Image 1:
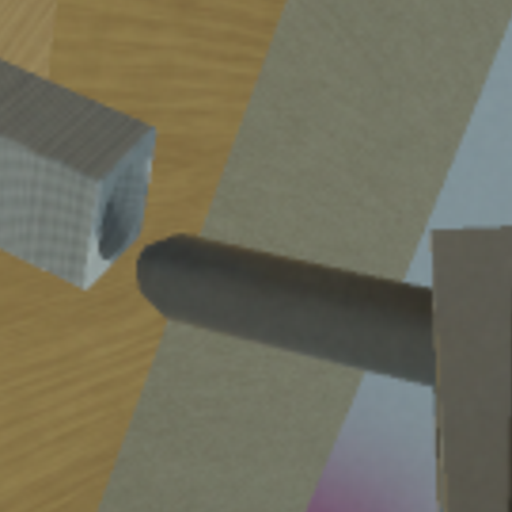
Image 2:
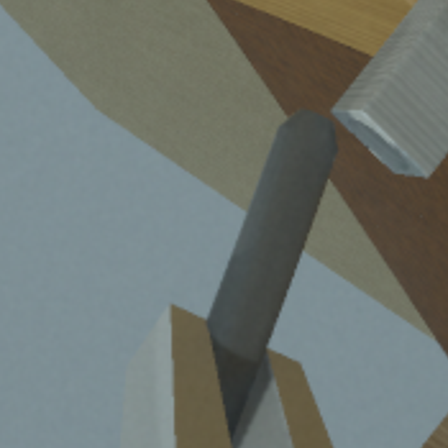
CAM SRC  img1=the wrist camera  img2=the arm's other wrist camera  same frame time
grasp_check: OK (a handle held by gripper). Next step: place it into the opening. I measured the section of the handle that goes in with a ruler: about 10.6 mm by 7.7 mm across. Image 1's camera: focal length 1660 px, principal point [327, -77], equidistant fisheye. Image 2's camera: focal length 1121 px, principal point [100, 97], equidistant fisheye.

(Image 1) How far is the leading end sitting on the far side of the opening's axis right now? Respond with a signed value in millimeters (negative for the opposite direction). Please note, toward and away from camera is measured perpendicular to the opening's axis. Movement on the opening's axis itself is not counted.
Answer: 9
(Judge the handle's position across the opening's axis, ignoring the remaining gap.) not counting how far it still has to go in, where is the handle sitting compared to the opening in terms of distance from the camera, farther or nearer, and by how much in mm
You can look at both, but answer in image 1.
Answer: farther, 9 mm
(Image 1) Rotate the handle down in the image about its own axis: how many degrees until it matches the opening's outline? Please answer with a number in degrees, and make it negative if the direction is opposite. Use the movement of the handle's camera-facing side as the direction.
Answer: 6
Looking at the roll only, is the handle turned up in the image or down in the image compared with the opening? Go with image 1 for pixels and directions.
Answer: Up
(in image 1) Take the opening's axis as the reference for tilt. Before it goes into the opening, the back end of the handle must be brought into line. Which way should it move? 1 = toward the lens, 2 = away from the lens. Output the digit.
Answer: 2
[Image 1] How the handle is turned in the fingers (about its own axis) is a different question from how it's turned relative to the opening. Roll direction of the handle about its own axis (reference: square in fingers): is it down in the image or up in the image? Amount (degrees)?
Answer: Up, 6 degrees
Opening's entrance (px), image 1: [122, 209]
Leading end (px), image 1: [148, 270]
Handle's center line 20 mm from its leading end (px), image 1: [295, 306]
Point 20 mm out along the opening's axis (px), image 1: [282, 281]
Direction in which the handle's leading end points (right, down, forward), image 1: [-0.86, -0.09, 0.50]
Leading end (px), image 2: [315, 116]
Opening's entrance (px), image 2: [378, 144]
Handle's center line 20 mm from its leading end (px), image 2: [273, 234]
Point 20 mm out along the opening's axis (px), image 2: [299, 242]
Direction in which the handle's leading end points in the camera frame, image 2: [0.36, -0.91, 0.19]
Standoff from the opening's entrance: 3 mm
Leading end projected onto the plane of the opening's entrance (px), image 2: [326, 103]
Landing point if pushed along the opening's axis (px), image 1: [128, 260]
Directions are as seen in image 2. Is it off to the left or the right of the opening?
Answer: left
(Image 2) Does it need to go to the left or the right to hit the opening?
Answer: right
